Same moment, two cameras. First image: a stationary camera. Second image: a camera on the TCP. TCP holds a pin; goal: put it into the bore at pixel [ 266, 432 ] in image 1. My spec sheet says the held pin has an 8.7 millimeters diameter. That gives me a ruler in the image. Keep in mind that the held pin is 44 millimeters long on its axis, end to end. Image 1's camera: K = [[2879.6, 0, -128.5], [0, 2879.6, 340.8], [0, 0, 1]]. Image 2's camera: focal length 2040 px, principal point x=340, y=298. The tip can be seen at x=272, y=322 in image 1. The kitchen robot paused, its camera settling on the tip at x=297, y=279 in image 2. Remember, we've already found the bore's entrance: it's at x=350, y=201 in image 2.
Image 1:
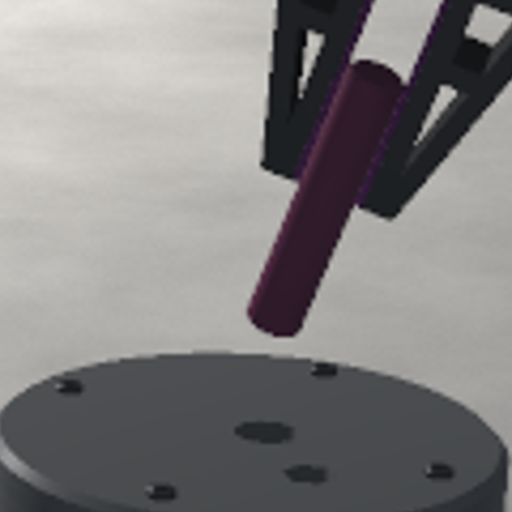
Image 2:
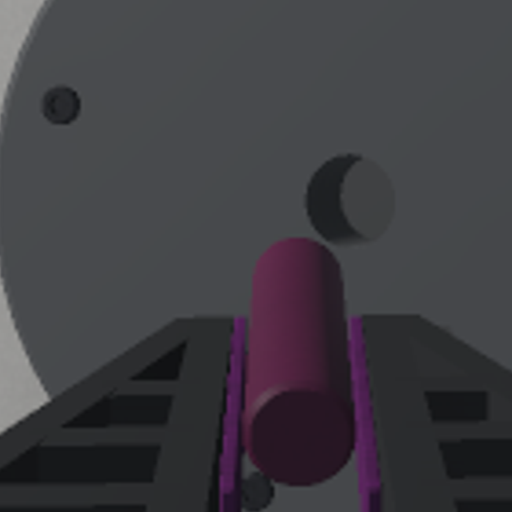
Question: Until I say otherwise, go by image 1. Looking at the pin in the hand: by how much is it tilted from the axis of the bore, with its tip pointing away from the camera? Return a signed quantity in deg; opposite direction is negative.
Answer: 13.8
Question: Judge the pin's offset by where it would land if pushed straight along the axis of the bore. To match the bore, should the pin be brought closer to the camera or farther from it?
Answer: Farther
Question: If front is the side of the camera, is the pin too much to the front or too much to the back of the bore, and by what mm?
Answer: Too much to the front, 6.8 mm.
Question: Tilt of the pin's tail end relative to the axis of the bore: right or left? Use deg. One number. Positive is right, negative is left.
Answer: 16.8
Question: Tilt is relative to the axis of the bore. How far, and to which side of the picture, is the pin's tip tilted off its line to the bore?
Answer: 16.8° to the left
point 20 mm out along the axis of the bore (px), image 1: x=273, y=309
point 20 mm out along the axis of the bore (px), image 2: x=289, y=209
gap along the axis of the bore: 20.0 mm
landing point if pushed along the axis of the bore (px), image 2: x=357, y=264
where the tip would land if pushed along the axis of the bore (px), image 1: x=265, y=447
